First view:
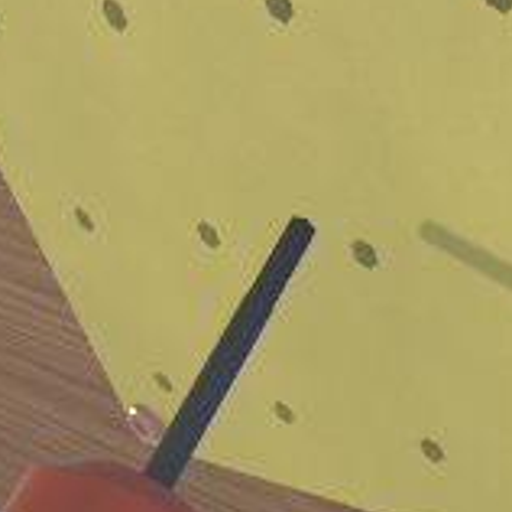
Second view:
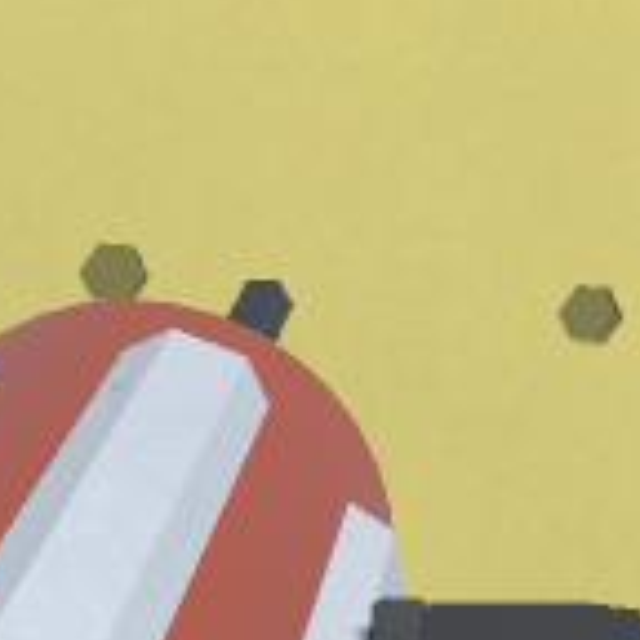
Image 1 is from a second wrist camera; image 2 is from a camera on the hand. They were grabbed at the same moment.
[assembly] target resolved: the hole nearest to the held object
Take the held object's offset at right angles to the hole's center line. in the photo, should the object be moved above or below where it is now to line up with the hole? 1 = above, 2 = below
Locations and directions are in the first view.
2

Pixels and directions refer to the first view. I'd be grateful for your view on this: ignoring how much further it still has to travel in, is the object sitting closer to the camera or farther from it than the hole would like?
closer

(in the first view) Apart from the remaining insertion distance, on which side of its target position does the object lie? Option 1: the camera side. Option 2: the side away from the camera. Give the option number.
1

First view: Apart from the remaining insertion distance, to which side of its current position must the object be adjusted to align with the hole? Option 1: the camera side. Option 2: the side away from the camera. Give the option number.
2

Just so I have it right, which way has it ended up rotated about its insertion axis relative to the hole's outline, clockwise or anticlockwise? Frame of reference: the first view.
Anticlockwise

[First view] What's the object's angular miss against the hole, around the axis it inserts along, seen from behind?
8 degrees counterclockwise

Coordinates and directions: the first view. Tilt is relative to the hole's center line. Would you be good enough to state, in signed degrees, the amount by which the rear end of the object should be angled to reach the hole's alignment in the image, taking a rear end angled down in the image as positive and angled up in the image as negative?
-17°

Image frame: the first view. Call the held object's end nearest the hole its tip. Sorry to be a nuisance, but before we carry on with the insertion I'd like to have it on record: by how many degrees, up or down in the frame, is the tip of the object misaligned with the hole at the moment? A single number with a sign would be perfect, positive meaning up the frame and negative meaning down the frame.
+17°
